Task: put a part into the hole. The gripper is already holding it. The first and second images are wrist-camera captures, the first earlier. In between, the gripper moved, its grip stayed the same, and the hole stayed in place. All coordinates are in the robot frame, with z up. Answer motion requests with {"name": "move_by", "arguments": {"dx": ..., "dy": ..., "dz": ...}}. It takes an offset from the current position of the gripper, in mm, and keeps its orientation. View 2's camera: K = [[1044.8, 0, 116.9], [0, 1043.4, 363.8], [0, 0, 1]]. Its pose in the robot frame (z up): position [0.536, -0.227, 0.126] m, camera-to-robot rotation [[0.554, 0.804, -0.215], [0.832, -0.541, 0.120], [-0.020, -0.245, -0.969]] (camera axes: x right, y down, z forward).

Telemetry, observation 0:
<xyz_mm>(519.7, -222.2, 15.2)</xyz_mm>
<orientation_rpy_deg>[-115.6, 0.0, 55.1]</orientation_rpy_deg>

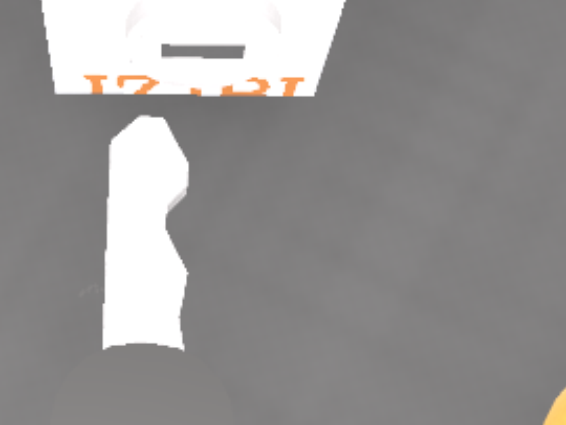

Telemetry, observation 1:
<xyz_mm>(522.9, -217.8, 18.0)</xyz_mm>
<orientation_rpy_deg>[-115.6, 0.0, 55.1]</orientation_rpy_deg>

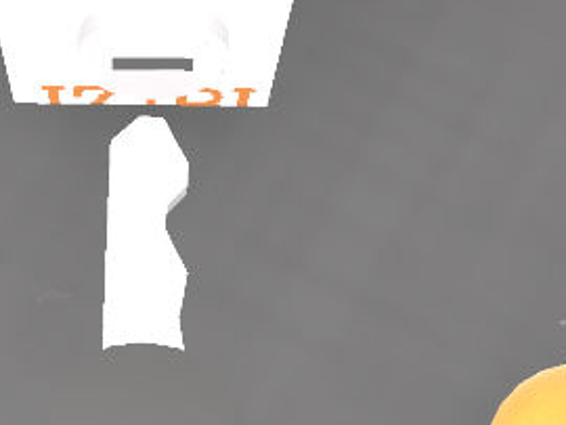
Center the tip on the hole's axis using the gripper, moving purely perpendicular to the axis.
{"name": "move_by", "arguments": {"dx": 0.0, "dy": 0.0, "dz": 0.1}}

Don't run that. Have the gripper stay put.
{"name": "move_by", "arguments": {"dx": 0.0, "dy": 0.0, "dz": 0.0}}
